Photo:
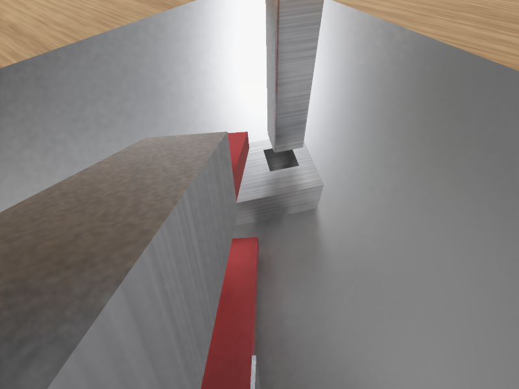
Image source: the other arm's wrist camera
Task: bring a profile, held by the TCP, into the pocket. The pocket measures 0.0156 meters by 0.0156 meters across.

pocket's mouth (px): [280, 157]
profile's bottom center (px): [284, 139]
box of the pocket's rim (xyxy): [263, 144, 299, 171]
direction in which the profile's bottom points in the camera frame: [0.04, 0.56, 0.83]
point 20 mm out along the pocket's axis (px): [282, 128]
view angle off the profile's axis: 46.0 degrees
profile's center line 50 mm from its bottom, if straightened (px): [291, 33]
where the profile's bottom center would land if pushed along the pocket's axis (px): [284, 154]

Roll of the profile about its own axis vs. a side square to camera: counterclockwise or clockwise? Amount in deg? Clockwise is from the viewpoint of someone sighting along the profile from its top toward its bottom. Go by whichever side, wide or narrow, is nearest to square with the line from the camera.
counterclockwise, 18.1 degrees

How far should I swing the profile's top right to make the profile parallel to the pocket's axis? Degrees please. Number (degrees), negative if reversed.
0.0

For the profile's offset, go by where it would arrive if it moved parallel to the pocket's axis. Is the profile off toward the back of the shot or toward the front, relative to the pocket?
Toward the back

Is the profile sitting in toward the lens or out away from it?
out
